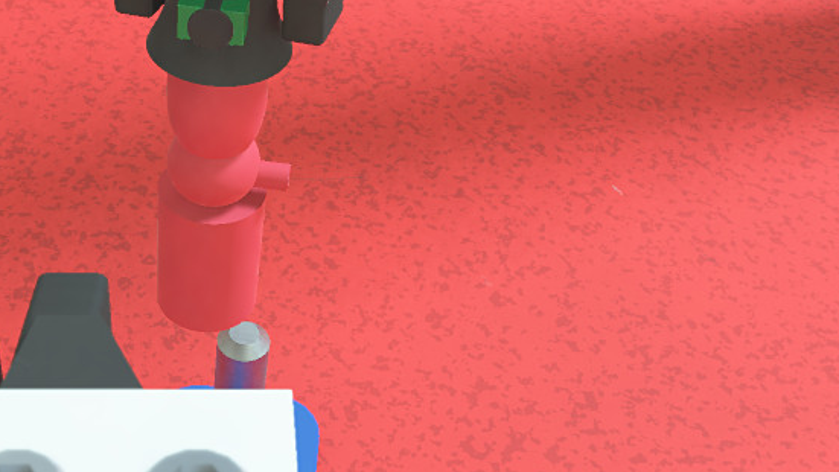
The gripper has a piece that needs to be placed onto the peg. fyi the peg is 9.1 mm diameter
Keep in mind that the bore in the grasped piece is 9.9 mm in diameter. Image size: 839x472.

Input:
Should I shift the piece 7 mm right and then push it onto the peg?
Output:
Yes. It's already straight, so go ahead.
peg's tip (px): [244, 333]
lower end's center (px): [206, 296]
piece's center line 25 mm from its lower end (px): [212, 180]
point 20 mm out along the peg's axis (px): [251, 248]
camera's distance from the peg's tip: 17.6 cm
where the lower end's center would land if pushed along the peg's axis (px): [204, 329]
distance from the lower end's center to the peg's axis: 7 mm
